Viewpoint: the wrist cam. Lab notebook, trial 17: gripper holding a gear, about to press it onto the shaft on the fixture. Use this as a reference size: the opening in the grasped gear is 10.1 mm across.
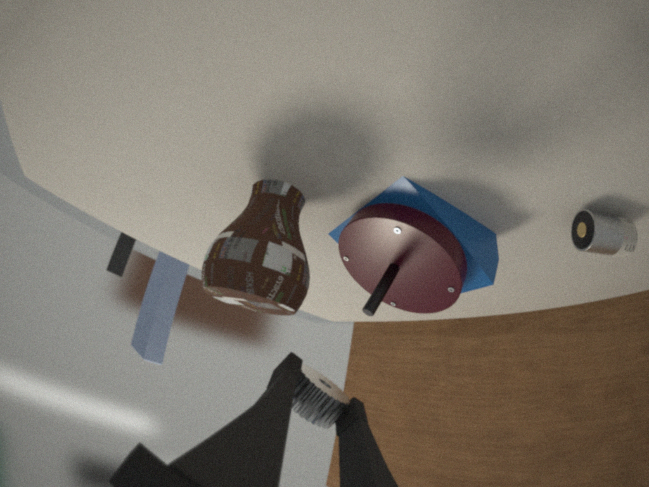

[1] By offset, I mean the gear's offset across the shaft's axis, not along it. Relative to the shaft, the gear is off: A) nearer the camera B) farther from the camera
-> B
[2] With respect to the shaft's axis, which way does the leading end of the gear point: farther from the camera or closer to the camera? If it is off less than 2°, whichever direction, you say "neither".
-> Closer
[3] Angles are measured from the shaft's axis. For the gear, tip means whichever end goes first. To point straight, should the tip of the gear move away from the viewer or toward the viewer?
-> away
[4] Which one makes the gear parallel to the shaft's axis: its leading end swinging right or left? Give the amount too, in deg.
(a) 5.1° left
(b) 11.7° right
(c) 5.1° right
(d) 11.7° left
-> a
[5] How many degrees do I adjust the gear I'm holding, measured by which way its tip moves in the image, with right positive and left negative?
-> -5.1°
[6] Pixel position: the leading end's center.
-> (325, 383)
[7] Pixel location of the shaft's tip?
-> (367, 312)
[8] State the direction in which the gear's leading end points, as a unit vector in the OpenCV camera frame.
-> [0.61, -0.77, 0.19]
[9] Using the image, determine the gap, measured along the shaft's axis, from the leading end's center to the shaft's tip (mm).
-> 55.5 mm
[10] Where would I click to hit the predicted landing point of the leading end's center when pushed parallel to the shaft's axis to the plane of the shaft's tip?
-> (366, 319)
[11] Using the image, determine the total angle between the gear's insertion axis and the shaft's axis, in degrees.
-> 20.7°
